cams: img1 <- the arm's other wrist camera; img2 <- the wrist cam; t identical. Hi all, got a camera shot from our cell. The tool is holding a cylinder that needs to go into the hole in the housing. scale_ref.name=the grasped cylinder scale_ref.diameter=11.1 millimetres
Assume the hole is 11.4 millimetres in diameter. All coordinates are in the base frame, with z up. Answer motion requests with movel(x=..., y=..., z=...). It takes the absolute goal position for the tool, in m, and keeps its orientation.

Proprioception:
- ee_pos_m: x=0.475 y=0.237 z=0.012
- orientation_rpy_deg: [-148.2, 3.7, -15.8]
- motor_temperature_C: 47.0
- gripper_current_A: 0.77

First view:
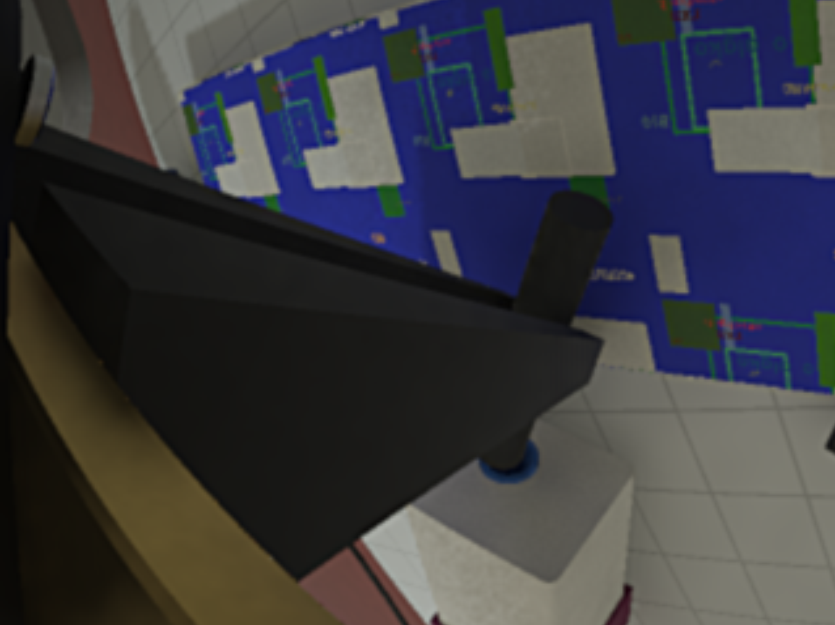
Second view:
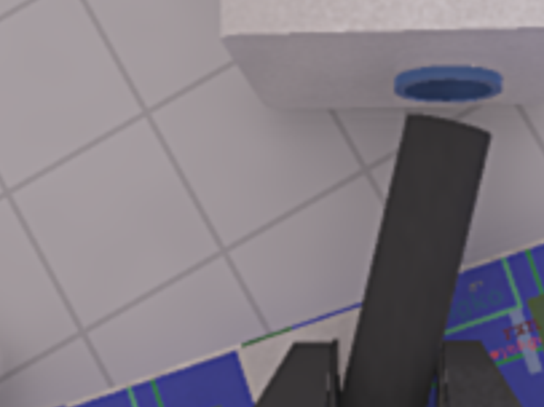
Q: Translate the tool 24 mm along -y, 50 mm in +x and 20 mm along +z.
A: movel(x=0.525, y=0.213, z=0.032)
